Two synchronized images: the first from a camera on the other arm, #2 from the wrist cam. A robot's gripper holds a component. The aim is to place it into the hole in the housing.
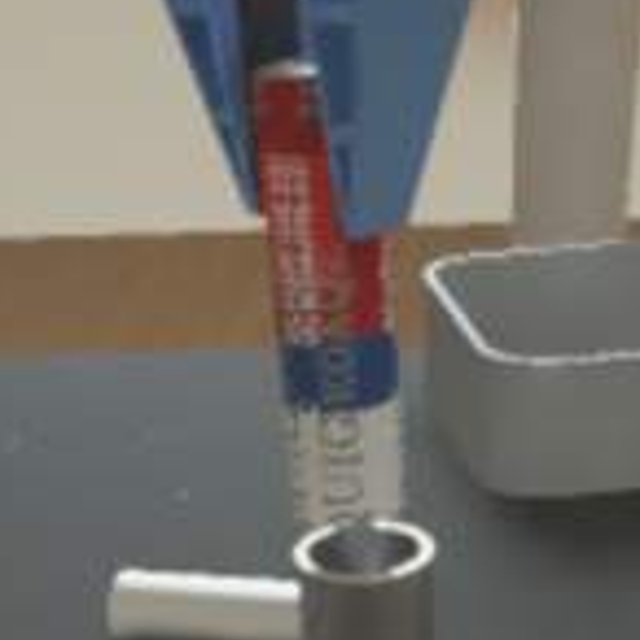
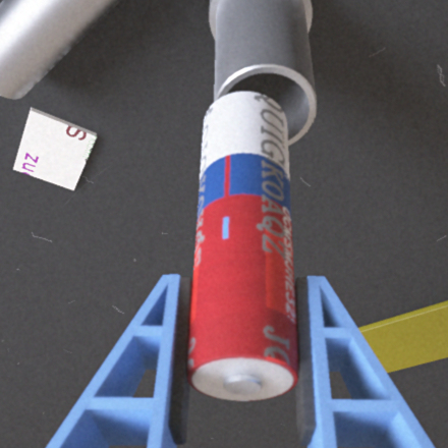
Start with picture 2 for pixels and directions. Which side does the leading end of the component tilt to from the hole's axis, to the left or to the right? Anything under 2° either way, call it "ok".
ok
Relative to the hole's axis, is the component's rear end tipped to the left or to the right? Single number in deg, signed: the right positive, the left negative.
-1
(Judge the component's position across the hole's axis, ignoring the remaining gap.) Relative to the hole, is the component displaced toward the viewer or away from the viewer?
Toward the viewer
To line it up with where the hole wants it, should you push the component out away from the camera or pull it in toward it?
Push out
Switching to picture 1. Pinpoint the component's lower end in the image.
(349, 508)
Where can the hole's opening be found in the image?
(364, 549)
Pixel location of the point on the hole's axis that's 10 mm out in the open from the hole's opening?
(361, 497)
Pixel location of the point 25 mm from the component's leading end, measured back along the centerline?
(339, 369)
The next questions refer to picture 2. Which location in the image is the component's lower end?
(245, 126)
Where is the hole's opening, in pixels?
(265, 112)
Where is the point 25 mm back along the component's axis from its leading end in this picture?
(244, 201)
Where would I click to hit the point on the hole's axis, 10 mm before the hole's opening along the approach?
(266, 138)
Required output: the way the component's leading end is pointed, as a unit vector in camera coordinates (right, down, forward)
[0.00, -0.86, 0.50]
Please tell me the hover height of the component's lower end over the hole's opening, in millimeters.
6 mm
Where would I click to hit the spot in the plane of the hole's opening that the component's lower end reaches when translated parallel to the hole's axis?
(245, 110)
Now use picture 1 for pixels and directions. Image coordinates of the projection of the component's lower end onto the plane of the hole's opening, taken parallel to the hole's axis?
(350, 540)
